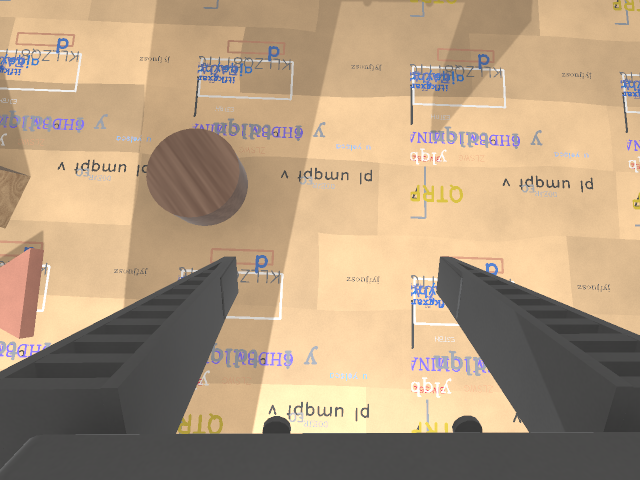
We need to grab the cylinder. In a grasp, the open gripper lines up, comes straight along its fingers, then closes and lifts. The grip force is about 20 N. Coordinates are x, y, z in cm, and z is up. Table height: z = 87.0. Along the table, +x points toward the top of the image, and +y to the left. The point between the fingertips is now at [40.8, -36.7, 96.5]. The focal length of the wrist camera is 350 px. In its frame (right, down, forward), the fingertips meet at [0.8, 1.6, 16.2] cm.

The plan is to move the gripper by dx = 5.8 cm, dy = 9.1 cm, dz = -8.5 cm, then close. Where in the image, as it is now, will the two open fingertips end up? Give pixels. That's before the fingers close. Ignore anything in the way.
[139, 199] and [268, 200]

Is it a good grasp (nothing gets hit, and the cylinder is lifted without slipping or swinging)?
Yes.
